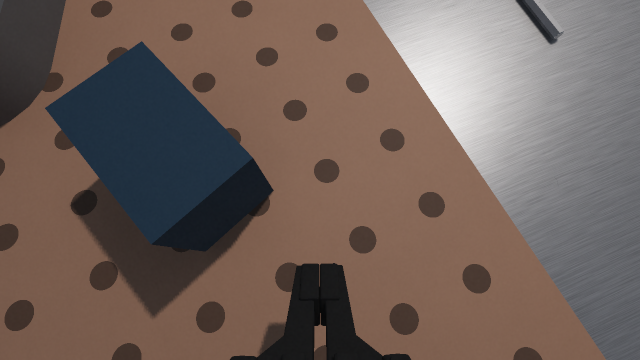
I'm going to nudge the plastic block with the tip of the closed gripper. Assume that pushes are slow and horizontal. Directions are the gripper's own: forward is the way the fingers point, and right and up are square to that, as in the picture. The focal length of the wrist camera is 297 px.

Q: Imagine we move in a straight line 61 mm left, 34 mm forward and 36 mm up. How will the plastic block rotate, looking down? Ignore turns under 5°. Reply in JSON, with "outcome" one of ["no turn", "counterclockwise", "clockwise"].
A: {"outcome": "no turn"}
